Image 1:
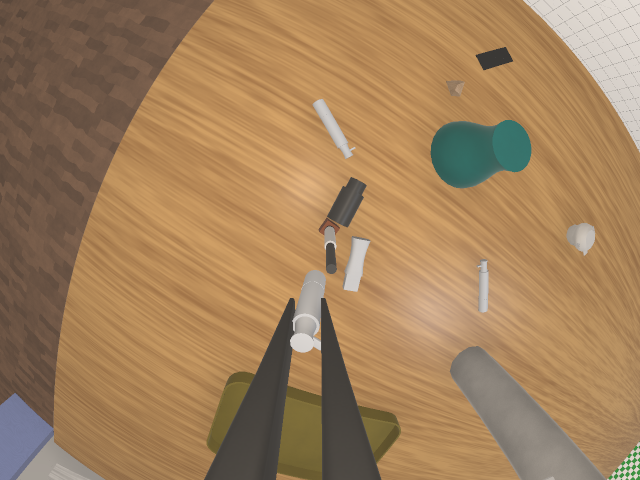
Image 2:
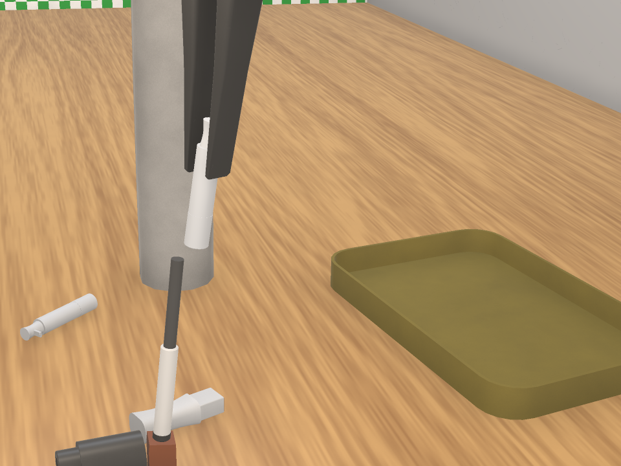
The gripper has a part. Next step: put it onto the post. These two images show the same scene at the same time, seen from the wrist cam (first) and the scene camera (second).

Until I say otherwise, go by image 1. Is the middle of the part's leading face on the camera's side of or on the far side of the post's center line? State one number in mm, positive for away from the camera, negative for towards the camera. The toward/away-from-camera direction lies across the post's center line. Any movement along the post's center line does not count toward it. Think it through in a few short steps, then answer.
Image 1: leading end at (315, 279), post at (331, 269)
Image 2: leading end at (196, 244), post at (177, 258)
Let g be the gap along the axis, d the offset away from image 1's camera, and s the offset to the right in image 1
s ≈ -9.7 mm
In image 1 it looks 5.8 mm out along the axis: 0.35 g + 0.93 d + 0.07 s = 5.8
In image 2 it looks 8.1 mm out along the axis: 0.93 g + 0.25 d + 0.27 s = 8.1
Solving: g = 10.7 mm, d = 2.9 mm
Final answer: 2.9

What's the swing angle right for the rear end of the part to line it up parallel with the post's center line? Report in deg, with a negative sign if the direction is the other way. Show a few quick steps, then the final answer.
Leading end at (315, 279)
50 mm back along its center line: (306, 322)
If it were straight, that would be at (311, 322)
The difference has a component of 5.3 px left
At about 2.25 px/mm, that's 5.3 / 2.25 = 2.4 mm
Its rear end leans asin(2.4 / 50) = 3° that way, so its leading end points right
Final answer: 3
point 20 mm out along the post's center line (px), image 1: (332, 281)
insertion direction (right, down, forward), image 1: [0.02, -0.26, 0.97]
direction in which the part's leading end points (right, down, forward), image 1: [0.07, -0.26, 0.96]
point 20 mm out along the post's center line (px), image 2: (180, 222)
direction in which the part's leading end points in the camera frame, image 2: [-0.16, 0.92, 0.36]
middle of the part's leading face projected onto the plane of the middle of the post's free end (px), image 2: (194, 264)
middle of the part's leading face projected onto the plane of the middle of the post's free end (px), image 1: (315, 273)

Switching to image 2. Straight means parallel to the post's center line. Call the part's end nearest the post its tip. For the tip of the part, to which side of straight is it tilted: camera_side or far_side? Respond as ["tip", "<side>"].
["tip", "far_side"]

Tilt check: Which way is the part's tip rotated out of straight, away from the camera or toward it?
The tip is rotated 2° away from the camera.

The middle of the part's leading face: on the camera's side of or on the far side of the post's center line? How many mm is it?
camera's side, 5.0 mm

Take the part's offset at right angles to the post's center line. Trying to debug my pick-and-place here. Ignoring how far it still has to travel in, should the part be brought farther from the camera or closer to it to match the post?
Farther
